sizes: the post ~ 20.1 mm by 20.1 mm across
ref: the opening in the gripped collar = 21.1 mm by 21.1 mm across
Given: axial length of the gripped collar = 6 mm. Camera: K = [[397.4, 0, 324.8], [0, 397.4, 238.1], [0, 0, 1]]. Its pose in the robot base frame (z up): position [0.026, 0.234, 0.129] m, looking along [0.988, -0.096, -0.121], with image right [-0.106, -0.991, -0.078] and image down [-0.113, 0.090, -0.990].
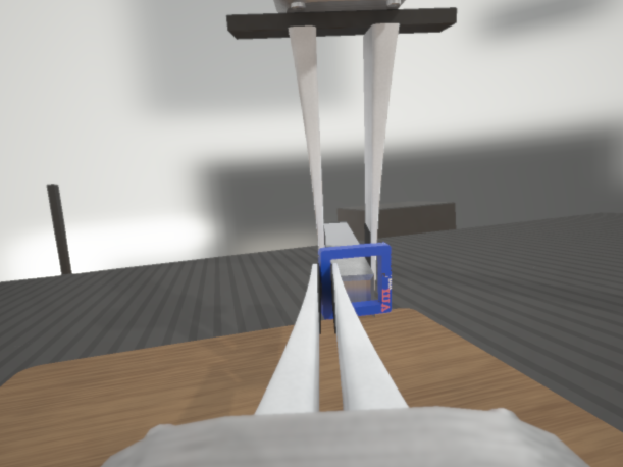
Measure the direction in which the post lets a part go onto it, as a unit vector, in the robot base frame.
[0.99, -0.07, 0.08]
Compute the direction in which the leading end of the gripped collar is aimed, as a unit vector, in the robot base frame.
[0.99, 0.08, 0.09]
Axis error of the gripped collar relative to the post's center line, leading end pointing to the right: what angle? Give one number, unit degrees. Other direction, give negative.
-7.9
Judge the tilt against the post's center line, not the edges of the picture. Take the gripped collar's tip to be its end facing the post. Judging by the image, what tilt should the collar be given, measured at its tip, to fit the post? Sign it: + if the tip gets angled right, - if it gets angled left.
7.9°
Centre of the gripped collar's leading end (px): (353, 278)
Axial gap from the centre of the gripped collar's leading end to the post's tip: 4.5 mm
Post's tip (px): (352, 298)
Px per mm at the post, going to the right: 2.3
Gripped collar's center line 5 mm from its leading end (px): (356, 282)
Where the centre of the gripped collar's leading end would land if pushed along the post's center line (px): (352, 275)
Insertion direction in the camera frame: [-0.04, -0.20, 0.98]
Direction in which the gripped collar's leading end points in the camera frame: [-0.19, -0.19, 0.96]
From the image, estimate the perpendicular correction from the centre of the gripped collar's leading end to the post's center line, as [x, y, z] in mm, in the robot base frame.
[0.9, 0.5, -10.6]
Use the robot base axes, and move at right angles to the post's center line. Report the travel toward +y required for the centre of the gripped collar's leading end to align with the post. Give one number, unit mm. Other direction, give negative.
0.5
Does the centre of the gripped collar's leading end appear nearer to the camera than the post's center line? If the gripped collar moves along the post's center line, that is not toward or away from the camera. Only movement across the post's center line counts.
Yes
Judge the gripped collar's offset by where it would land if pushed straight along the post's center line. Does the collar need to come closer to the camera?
No.
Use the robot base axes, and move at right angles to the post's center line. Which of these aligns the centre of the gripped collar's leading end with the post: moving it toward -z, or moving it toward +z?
-z
